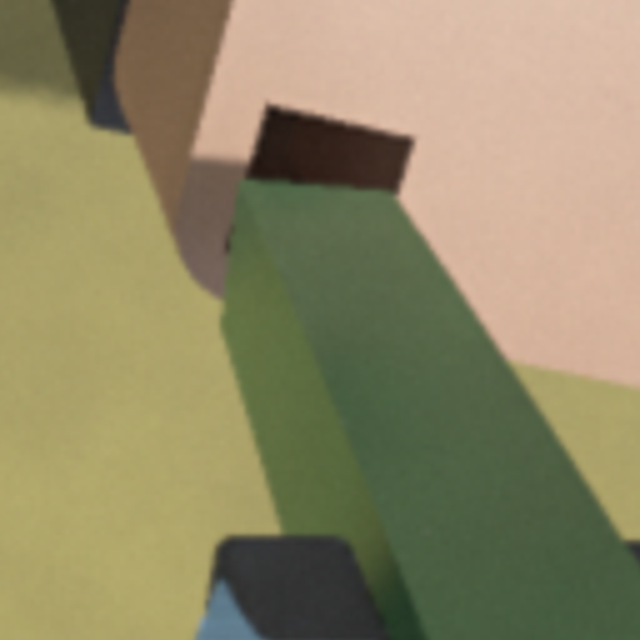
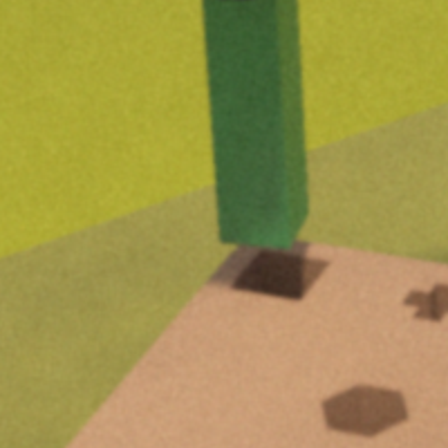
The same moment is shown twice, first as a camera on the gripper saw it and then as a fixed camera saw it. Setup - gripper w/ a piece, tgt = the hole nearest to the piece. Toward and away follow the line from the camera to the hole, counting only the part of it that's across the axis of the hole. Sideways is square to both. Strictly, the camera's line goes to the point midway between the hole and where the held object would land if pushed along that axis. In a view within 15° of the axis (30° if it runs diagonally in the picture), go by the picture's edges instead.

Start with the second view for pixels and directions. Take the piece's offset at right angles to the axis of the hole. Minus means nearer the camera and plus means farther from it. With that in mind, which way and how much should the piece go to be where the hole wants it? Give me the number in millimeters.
-3.9 mm
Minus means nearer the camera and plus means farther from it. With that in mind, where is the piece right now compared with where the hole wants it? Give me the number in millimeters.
+3.9 mm
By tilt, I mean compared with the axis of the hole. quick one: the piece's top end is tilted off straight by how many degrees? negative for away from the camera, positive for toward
-2°
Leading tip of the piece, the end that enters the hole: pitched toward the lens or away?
Toward the lens
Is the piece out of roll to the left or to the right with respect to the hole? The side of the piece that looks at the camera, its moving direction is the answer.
Right
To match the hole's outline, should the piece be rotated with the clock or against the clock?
with
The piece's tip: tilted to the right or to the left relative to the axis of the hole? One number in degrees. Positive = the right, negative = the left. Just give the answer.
-1
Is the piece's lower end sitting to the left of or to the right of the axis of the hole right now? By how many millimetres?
2.3 mm left
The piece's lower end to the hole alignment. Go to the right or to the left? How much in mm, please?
2.3 mm right
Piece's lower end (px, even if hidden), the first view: (304, 257)
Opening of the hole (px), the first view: (320, 195)
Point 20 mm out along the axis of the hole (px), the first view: (372, 274)
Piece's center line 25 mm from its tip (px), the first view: (360, 376)
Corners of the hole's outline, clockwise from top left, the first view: (266, 102), (416, 138), (369, 282), (223, 252)
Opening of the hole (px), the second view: (280, 274)
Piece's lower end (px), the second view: (264, 230)
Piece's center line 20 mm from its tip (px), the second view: (259, 140)
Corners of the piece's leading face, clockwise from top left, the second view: (241, 211), (306, 216), (288, 249), (222, 243)
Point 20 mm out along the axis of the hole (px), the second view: (272, 188)
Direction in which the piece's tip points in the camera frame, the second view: [0.03, 0.89, 0.46]
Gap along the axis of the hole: 8.4 mm
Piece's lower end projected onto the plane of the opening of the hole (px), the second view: (268, 265)
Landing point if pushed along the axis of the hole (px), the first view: (286, 225)
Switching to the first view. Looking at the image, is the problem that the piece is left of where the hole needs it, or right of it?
It's left of it.
